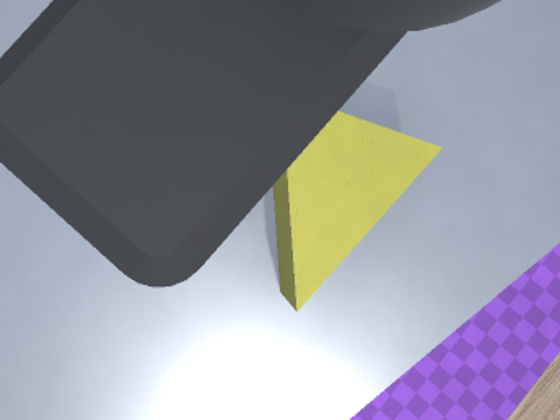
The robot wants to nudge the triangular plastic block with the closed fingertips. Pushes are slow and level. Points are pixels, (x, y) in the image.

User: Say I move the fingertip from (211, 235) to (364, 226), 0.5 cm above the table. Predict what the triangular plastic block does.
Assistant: It slides, and turns counterclockwise by about 60° (seen from above).
